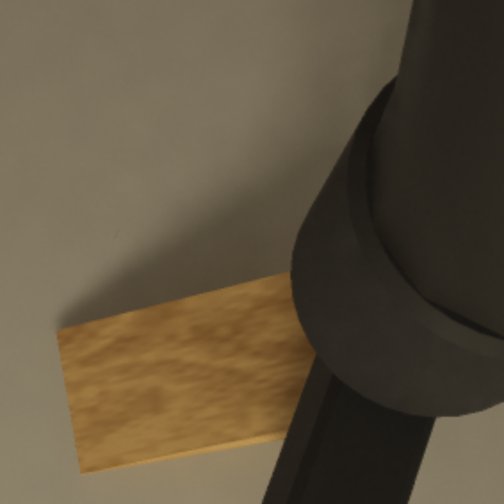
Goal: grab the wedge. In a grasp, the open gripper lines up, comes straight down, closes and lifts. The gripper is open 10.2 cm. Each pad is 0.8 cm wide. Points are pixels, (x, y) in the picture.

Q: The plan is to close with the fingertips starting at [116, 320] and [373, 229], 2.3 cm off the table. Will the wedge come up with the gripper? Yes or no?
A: No
